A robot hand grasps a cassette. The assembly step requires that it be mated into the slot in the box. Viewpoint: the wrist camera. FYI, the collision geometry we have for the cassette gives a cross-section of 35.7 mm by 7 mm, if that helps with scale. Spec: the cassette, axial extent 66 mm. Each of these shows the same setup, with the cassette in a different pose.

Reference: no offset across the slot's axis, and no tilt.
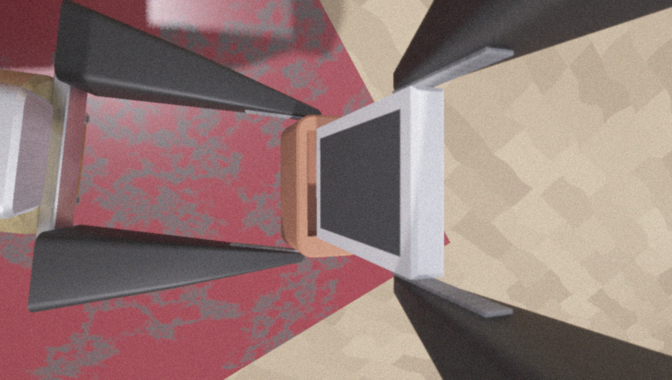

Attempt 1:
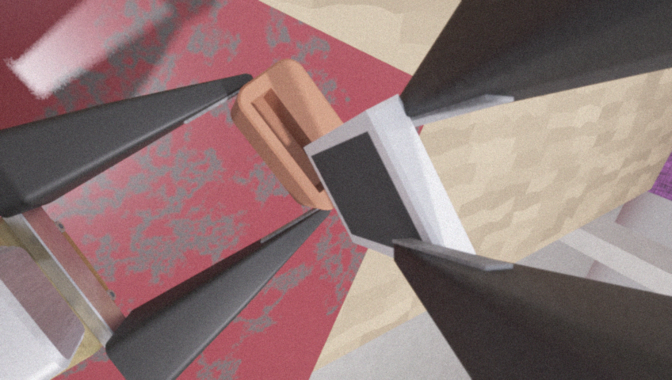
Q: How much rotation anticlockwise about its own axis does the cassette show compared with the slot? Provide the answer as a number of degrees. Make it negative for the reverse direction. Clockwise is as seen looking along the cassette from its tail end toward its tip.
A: -11
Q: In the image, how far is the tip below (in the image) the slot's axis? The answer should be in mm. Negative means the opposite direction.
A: 18.2
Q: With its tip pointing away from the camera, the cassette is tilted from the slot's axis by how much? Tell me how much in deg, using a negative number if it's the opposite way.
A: 4
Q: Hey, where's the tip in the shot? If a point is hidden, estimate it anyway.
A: (336, 190)
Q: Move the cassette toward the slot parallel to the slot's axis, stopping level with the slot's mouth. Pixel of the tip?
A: (333, 190)

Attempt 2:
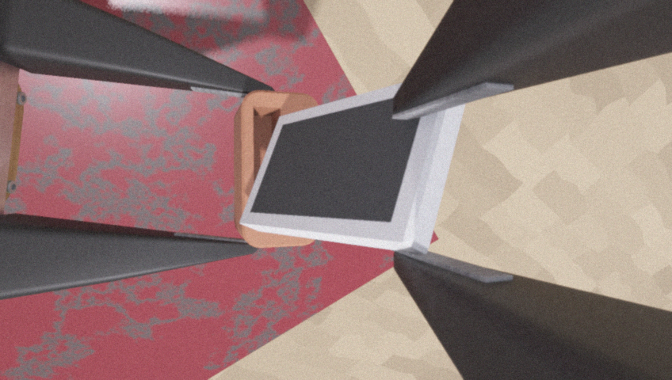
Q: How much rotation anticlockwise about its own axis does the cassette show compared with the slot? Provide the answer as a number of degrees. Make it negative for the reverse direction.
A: -23
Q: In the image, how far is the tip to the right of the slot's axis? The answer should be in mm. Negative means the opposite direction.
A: -0.4
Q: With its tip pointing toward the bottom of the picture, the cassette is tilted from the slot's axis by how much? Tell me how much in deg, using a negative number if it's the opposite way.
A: 1
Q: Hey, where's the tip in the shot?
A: (267, 172)
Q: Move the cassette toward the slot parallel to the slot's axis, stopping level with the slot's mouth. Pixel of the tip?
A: (266, 173)
